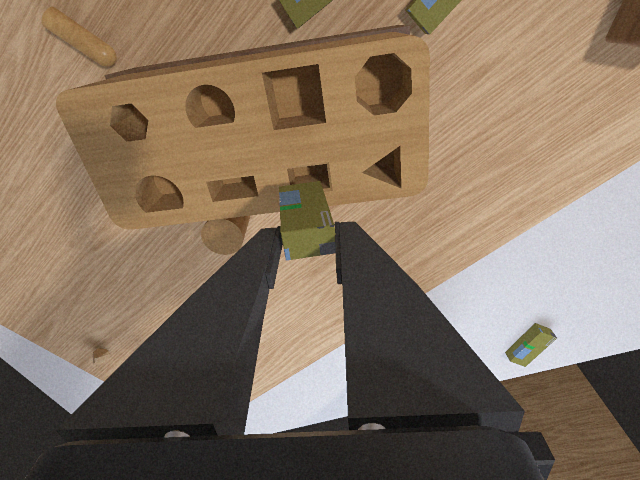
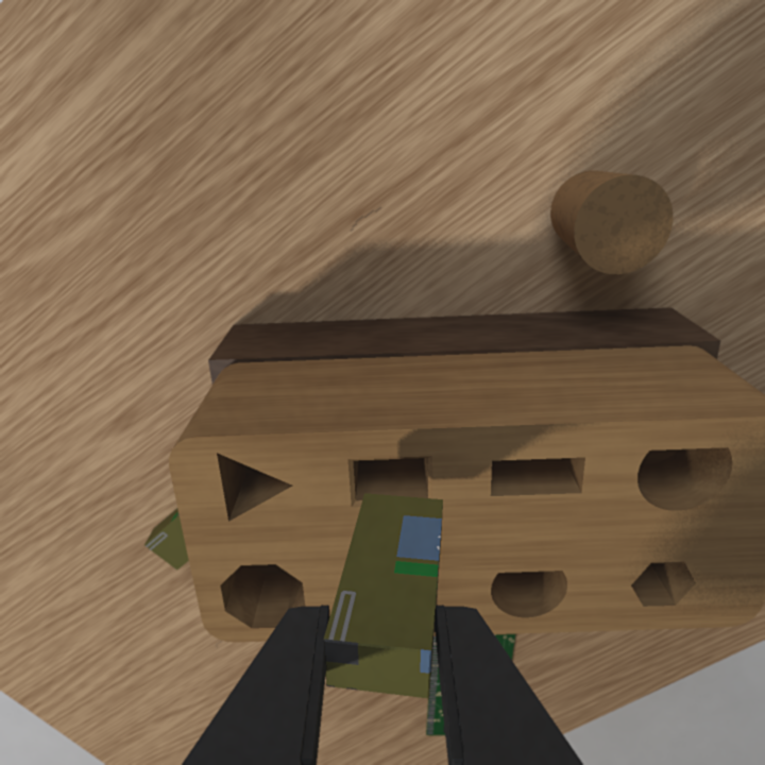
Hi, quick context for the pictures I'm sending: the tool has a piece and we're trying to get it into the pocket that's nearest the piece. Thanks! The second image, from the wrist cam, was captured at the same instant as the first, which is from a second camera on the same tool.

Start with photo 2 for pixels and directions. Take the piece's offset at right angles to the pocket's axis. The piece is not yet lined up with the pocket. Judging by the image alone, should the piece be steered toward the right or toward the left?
Toward the left
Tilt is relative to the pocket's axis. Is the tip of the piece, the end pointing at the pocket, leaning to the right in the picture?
Yes
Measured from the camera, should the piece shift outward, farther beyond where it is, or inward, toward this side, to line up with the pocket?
Outward
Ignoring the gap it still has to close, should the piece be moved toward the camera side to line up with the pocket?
No
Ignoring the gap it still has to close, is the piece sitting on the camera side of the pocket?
Yes
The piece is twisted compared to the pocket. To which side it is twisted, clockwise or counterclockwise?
Clockwise
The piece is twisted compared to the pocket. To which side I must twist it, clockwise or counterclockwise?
Counterclockwise
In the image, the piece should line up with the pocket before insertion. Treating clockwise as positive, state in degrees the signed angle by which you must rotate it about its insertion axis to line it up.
-2°
